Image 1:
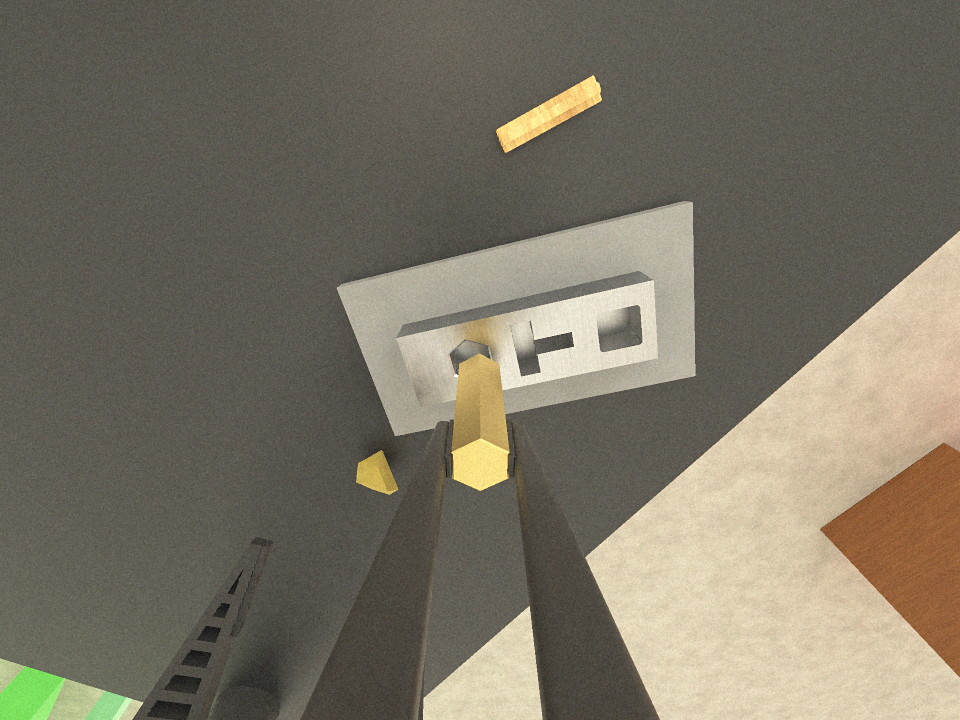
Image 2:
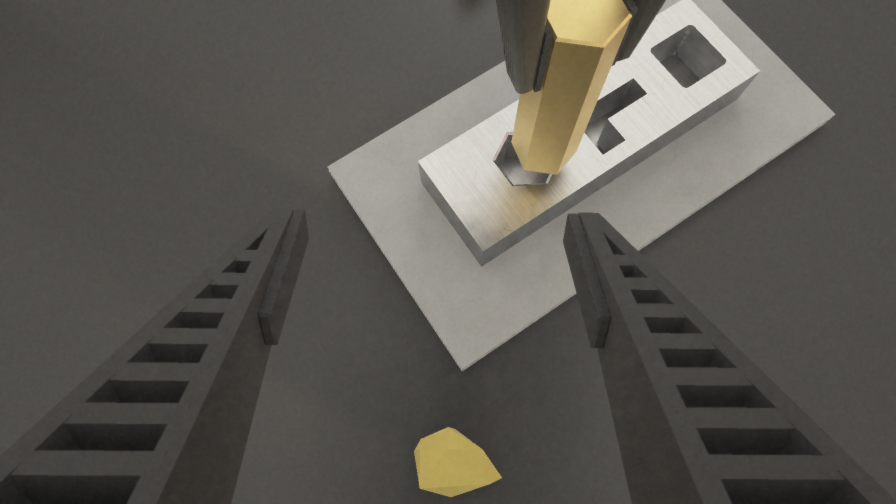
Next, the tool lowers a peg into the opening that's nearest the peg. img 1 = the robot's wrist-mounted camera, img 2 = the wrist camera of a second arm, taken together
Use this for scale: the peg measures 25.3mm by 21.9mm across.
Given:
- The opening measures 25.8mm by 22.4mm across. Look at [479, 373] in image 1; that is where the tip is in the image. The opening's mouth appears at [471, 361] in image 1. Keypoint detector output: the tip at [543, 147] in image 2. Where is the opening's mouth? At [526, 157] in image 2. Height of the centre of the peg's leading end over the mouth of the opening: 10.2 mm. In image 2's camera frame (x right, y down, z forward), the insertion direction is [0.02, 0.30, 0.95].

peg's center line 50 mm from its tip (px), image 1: [479, 424]
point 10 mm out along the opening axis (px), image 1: [470, 368]
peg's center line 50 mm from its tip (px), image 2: [565, 71]
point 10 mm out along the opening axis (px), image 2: [529, 145]
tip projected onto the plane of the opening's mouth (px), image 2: [540, 159]
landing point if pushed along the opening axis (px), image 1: [479, 365]
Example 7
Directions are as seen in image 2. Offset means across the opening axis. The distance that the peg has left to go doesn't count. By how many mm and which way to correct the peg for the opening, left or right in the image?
5 mm left
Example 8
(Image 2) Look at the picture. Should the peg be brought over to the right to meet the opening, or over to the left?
left
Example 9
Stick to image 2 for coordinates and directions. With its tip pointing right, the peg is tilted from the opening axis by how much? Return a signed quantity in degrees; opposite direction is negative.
0
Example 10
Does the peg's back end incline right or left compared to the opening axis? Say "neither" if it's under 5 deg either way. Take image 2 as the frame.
neither
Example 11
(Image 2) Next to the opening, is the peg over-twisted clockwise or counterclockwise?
clockwise
